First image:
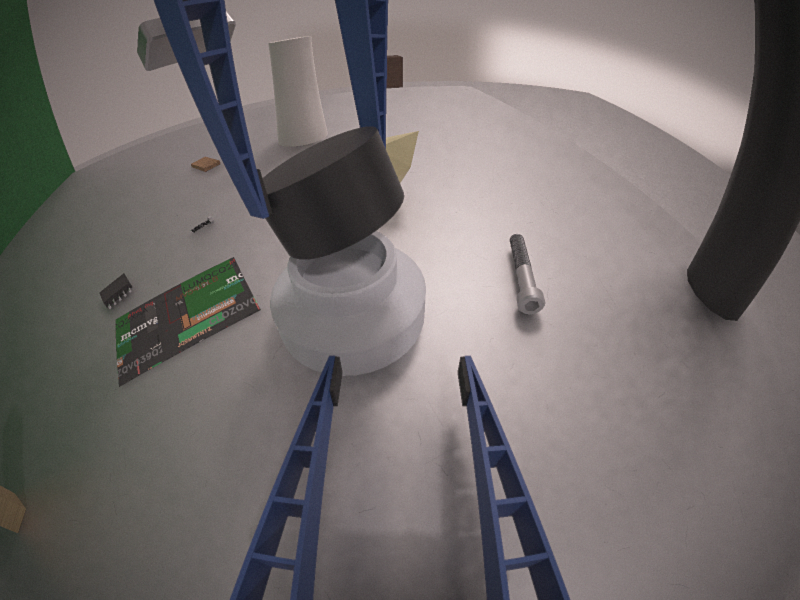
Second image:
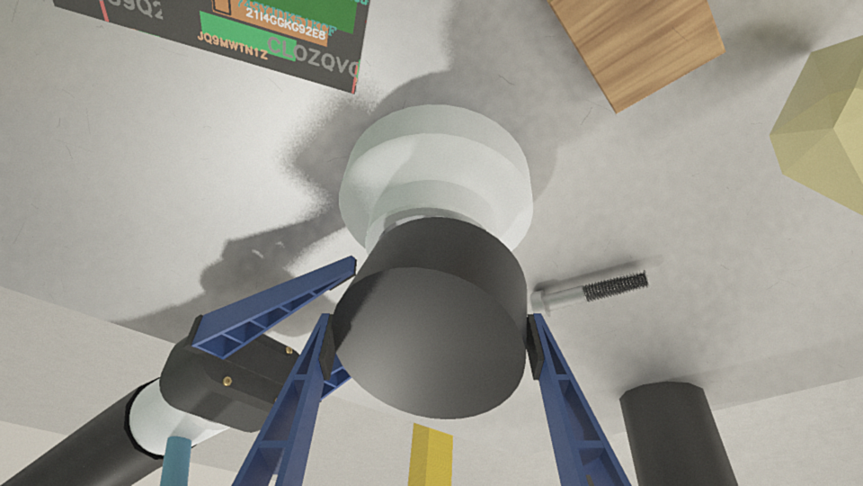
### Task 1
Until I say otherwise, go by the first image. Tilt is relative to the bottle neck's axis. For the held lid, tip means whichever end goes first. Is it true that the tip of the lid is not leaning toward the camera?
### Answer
No
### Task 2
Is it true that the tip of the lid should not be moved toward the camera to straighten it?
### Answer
Yes
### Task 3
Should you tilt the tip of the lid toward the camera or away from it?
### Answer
away
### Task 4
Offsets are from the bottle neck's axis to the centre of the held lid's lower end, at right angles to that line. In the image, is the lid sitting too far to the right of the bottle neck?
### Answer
Yes
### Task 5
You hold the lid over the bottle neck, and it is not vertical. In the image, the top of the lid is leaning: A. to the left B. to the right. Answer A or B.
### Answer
A
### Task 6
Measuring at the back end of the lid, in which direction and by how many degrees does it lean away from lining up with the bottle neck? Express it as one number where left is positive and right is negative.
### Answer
+18°
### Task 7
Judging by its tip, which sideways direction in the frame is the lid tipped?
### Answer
Right
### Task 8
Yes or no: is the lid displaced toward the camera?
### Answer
No
